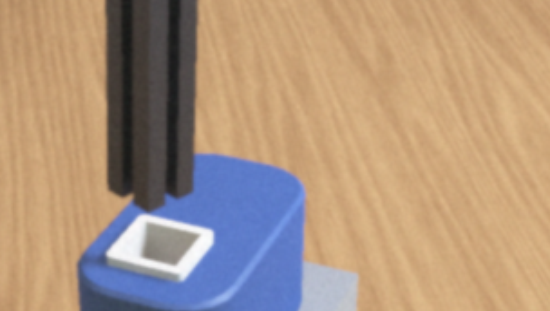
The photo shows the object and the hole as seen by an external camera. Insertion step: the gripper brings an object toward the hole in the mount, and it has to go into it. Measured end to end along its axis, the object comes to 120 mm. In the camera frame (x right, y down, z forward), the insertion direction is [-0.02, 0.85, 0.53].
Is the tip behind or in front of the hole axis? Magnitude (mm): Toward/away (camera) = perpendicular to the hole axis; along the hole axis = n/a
in front, 2.7 mm

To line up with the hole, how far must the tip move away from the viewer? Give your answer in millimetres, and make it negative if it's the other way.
2.7

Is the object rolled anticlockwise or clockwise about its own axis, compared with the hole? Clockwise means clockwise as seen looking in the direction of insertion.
clockwise

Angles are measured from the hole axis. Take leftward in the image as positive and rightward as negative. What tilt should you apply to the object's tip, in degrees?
-2°

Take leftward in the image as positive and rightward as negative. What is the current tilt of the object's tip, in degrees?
2°

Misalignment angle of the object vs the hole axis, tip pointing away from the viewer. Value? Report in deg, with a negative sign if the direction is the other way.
-1
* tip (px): (150, 191)
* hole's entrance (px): (160, 243)
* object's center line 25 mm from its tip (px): (151, 52)
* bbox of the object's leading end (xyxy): [107, 169, 193, 213]
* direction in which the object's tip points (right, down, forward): [-0.05, 0.86, 0.51]
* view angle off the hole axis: 57°
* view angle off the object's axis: 60°

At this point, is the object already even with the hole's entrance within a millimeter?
no
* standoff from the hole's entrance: 12.1 mm
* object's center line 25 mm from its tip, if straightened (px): (145, 53)
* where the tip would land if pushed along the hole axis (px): (152, 252)
